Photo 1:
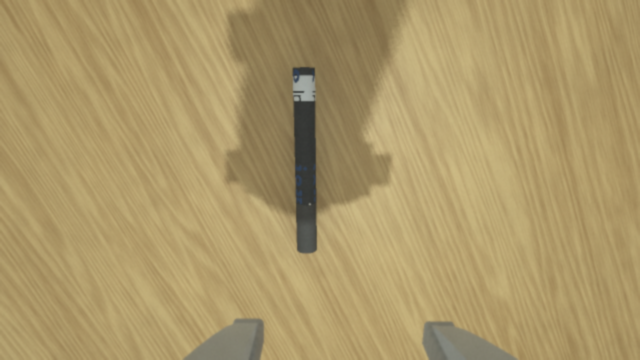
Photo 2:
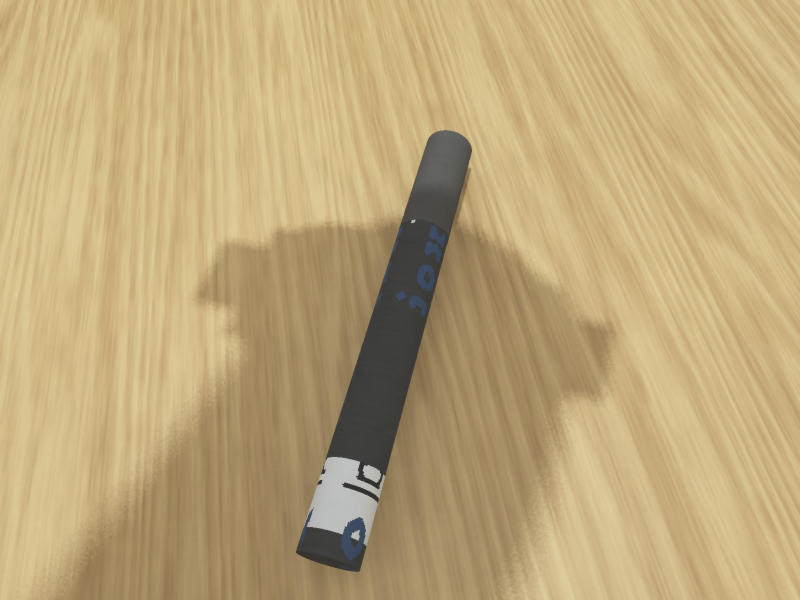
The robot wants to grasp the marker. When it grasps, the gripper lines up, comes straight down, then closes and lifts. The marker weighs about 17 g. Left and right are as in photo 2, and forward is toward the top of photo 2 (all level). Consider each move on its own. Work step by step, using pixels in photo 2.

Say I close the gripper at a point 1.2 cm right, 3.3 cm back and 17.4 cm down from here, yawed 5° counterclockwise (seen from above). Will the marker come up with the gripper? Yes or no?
Open fingertips: (319, 345) and (485, 372)
Their height above the table: 0.7 cm
Way in: clear.
The fingers overlap it by 0.9 cm from their tips.
Width at the pads: 1.5 cm
Once gripped, the pads press on it head-on.
Weight: about 17 g
Center of mass: (400, 314), 1.4 cm horizontally from the middle of where it's gripped
The pads can hold that.
Answer: Yes

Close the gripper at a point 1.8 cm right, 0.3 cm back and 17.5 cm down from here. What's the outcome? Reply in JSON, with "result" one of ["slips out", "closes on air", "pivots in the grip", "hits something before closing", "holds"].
Open fingertips: (346, 256) and (495, 290)
Their height above the table: 0.6 cm
Way in: clear.
The fingers overlap it by 1.0 cm from their tips.
Width at the pads: 1.5 cm
Once gripped, the pads press on it head-on.
Weight: about 17 g
Center of mass: (400, 314), 1.7 cm horizontally from the middle of where it's gripped
The pads can hold that.
Answer: {"result": "holds"}
